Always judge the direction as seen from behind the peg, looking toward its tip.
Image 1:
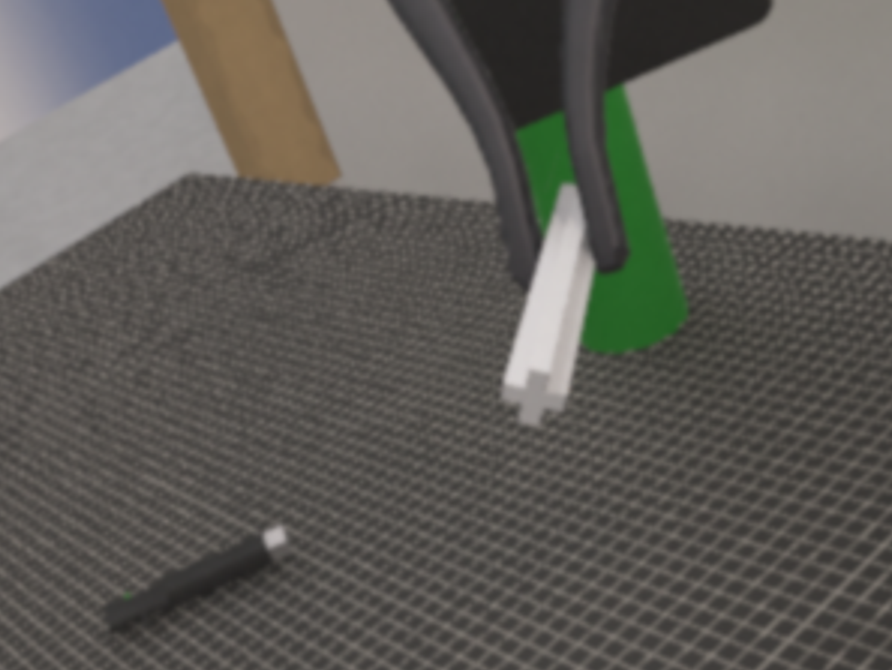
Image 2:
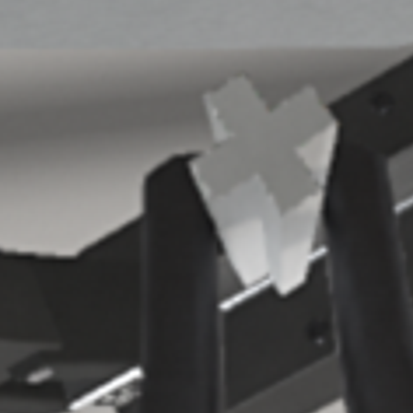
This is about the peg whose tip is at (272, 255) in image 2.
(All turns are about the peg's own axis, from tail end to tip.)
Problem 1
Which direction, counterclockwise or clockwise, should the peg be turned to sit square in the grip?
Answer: Clockwise

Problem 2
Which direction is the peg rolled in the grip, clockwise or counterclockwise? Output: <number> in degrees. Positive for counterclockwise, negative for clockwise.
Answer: 29
